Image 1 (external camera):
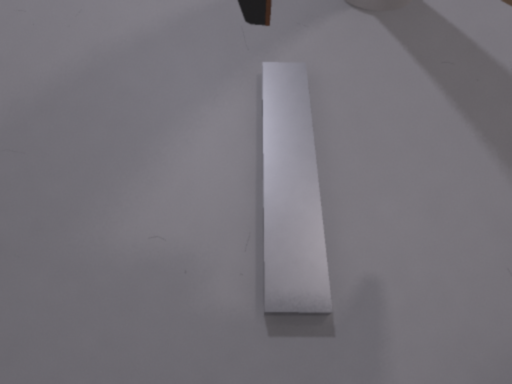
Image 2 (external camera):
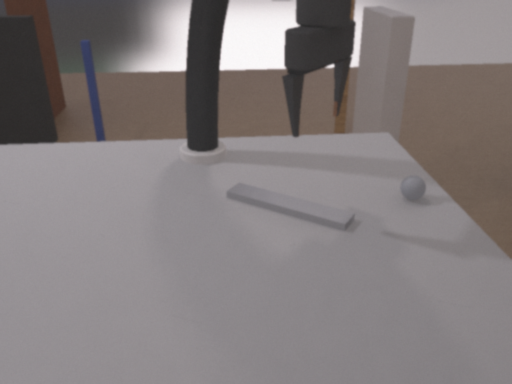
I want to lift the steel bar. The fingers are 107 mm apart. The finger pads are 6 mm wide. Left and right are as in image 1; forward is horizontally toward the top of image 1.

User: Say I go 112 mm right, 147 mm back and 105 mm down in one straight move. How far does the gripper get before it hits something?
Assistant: All the way
